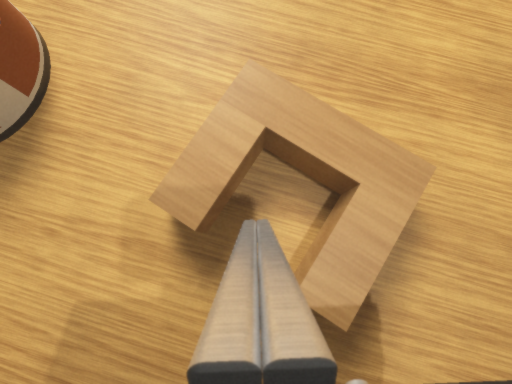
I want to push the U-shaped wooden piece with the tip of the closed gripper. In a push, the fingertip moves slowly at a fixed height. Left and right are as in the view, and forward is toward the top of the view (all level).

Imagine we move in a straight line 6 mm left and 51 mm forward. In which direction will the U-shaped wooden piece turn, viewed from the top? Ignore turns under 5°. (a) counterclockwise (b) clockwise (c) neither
b

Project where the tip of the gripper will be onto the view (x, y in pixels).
(242, 121)

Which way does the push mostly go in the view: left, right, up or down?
up

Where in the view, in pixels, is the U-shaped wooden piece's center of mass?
(296, 178)

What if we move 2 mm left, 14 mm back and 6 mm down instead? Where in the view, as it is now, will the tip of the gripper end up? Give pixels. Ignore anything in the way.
(251, 269)

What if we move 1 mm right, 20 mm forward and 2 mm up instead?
(260, 187)
